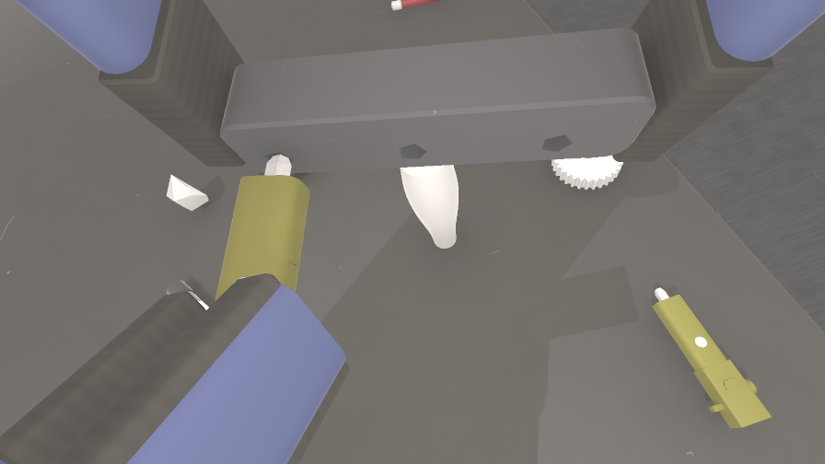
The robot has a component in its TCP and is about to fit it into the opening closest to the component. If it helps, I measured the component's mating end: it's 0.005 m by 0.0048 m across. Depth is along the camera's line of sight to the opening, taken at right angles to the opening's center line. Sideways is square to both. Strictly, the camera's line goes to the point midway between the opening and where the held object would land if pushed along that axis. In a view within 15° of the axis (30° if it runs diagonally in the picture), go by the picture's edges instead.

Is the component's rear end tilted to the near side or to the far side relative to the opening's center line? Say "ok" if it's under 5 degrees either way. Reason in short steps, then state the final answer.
If it were straight, the component would be seen about 60° from end-on
It's seen about 63° from end-on
Its rear end leans 63 - 60 = 3° to the far side, so its tip points to the near side
So: ok

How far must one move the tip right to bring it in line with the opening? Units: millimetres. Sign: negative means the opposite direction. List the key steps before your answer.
Tip at (281, 158), opening at (280, 159)
Gap along the axis ≈ 0.2 mm
Pushed straight in, it lands at (281, 157)
Its miss has a component of 0.6 px right
Scale that way ≈ 4.95 px/mm
Offset = 0.6 / 4.95 = 0.1 mm
So: -0.1

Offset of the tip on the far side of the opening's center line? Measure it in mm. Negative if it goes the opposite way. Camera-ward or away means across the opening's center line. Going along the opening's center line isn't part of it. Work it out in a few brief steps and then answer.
Tip at (281, 158), opening at (280, 159)
Gap along the axis ≈ 0.2 mm
Pushed straight in, it lands at (281, 157)
Its miss has a component of 2.9 px to the near side
Scale that way ≈ 2.3 px/mm
Offset = 2.9 / 2.3 = 1.3 mm
So: -1.3

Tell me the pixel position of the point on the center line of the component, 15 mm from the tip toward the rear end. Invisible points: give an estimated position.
(269, 224)

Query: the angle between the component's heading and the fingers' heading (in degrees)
37

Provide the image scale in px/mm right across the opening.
4.9

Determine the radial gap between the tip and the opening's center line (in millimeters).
1.2
